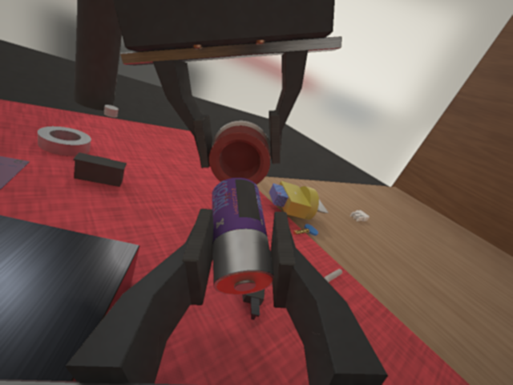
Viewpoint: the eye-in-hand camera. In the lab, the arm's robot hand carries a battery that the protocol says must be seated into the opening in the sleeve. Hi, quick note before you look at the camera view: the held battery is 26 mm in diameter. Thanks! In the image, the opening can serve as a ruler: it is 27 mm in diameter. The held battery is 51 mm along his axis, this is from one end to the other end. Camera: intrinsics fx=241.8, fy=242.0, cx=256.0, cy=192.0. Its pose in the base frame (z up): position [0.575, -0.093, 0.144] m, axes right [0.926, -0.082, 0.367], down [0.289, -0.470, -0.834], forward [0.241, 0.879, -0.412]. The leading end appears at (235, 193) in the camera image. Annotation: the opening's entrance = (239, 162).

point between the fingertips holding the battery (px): (243, 231)
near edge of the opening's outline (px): (242, 143)
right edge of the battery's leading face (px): (258, 194)
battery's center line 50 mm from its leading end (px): (244, 284)
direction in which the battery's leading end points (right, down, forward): [-0.13, -0.75, 0.65]
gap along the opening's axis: 29.8 mm
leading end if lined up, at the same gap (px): (236, 185)
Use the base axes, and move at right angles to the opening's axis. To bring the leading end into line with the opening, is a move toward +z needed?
yes
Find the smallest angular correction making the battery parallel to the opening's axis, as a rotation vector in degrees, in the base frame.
[-14, 2, -14]
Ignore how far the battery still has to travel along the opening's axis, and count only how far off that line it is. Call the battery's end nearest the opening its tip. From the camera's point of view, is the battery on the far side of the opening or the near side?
The far side
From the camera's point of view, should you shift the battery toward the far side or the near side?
The near side
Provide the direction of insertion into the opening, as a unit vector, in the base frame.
[0.07, 1.00, 0.07]
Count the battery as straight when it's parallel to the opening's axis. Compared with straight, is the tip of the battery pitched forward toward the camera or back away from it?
The tip is pitched forward toward the camera.
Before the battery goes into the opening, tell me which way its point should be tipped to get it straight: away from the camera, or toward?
Away
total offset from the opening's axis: 5.6 mm
